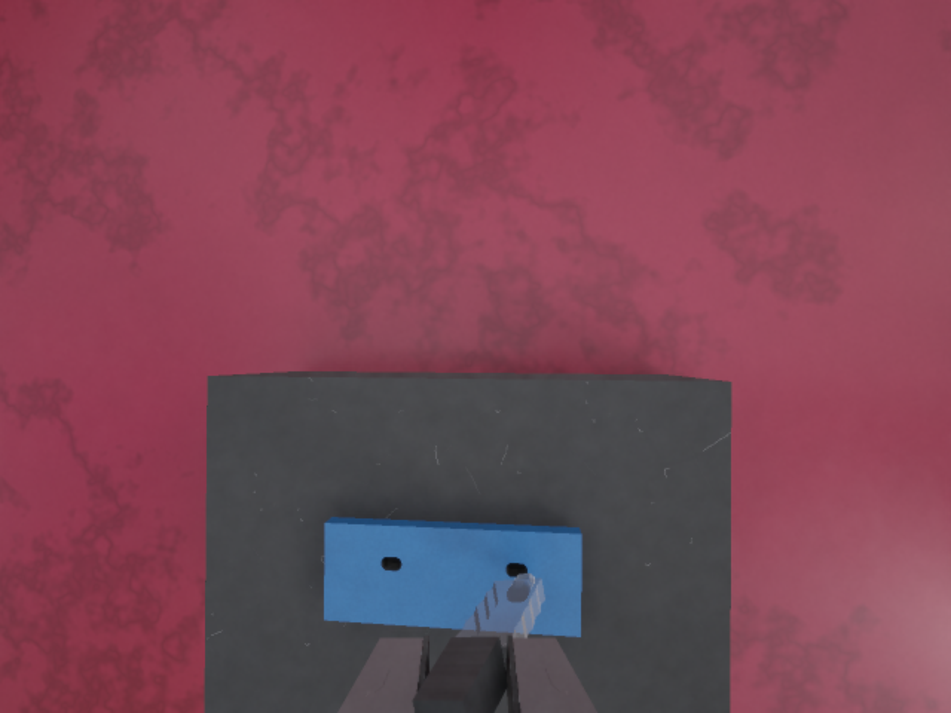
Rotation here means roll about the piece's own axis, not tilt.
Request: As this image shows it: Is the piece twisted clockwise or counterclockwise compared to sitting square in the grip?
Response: counterclockwise
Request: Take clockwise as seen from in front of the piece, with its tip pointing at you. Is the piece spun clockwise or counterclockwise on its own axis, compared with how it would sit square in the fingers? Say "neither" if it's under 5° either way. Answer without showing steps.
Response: clockwise
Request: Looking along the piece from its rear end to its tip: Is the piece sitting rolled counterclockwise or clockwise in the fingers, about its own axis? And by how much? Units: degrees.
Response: counterclockwise, 11°
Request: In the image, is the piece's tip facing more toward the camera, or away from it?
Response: away
